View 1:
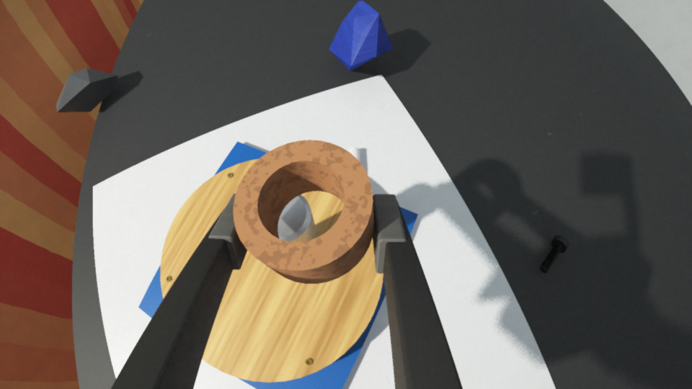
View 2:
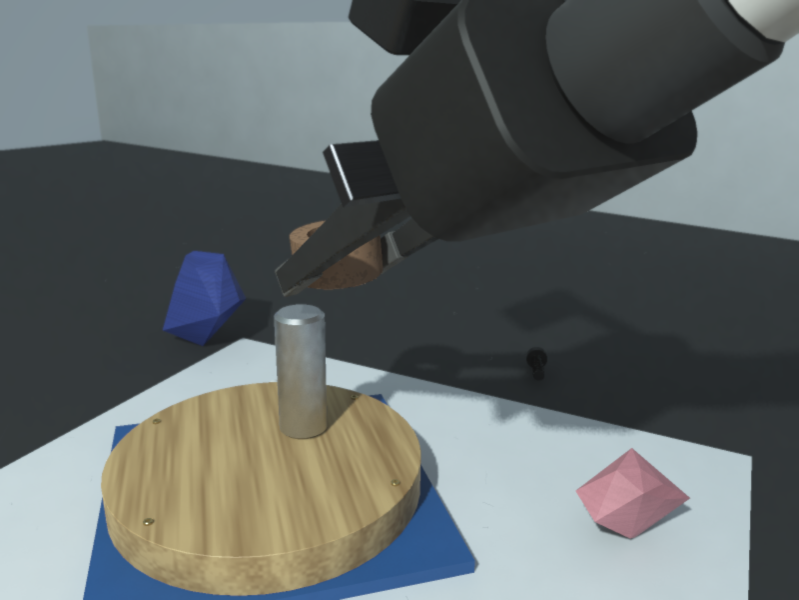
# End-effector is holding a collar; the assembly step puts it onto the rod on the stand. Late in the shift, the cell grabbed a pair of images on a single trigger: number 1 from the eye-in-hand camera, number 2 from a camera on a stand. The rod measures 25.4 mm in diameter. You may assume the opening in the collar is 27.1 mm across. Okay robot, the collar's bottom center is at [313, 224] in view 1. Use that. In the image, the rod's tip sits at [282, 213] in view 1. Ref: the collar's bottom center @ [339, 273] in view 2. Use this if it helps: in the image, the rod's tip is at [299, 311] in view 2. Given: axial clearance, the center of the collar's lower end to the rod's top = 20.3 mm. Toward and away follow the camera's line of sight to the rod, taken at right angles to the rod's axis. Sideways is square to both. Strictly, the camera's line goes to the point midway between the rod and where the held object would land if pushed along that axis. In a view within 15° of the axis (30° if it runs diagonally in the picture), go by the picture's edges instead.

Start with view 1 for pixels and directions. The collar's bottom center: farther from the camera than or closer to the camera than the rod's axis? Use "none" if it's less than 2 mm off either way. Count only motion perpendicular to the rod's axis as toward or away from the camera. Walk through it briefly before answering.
View 1: bottom at [313, 224], rod at [282, 213]
View 2: bottom at [339, 273], rod at [299, 311]
Let g be the gap along the axis, d the offset away from view 1's camera, and s the offset to the right in view 1
s ≈ 9.8 mm
In view 1 it looks -8.6 mm out along the axis: 0.41 g + 0.91 d - 0.08 s = -8.6
In view 2 it looks 18.5 mm out along the axis: 0.94 g + 0.19 d + 0.3 s = 18.5
Solving: g = 20.1 mm, d = -17.7 mm
=> closer
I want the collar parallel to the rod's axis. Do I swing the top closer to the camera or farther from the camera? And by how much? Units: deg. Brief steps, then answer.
Bottom at [313, 224]
20 mm back along its center line: [300, 201]
If it were straight, that would be at [307, 202]
The difference has a component of 3.5 px farther from the camera
At about 2.99 px/mm, that's 3.5 / 2.99 = 1.2 mm
Its top leans asin(1.2 / 20) = 3° that way, so its bottom points closer to the camera
=> closer, 3°
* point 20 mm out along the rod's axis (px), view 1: [272, 194]
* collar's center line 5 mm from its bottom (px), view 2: [338, 263]
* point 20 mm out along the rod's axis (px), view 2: [297, 274]
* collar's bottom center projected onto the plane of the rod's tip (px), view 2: [339, 311]
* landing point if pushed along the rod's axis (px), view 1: [318, 240]
